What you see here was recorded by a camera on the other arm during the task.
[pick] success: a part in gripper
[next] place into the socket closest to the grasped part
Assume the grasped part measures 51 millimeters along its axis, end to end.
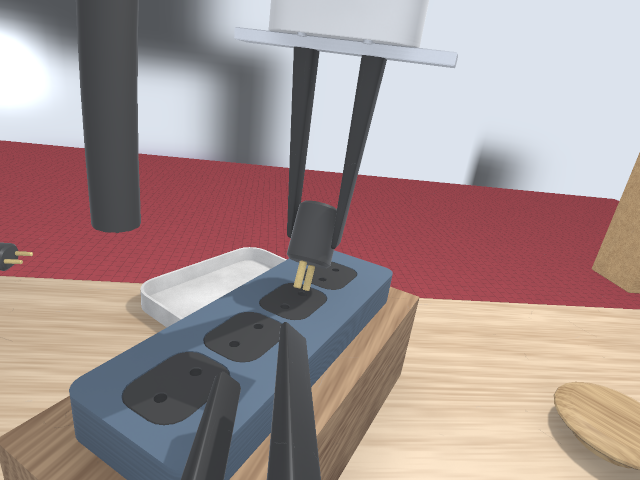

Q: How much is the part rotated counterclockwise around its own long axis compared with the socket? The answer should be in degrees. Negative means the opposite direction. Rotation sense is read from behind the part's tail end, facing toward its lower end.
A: 10
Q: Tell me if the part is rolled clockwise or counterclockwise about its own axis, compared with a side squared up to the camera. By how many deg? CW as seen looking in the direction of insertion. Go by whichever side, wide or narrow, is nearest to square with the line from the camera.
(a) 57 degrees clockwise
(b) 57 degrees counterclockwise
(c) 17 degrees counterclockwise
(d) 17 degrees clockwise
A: d
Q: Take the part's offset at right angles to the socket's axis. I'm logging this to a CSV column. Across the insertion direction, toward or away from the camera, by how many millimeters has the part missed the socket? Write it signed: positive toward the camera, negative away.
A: -3.3
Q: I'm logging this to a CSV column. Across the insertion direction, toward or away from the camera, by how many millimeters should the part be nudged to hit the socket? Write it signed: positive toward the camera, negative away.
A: 3.3
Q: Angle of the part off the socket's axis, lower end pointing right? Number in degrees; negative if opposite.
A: -8
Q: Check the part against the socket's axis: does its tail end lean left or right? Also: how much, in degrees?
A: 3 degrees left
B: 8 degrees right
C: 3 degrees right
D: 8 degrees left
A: B
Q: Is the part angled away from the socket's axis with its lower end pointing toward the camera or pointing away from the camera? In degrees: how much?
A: Toward, 30 degrees
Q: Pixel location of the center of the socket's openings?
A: [294, 299]
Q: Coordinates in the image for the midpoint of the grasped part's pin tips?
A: [301, 289]
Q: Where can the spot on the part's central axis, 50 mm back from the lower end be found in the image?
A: [321, 209]
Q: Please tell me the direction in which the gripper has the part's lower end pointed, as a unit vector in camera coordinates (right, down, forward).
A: [-0.24, 0.96, -0.14]
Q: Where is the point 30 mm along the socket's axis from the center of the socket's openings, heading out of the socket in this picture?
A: [299, 254]
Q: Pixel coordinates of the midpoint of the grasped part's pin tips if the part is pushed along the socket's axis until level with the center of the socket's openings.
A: [300, 297]
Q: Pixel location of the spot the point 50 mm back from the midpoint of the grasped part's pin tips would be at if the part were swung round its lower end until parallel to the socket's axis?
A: [310, 209]
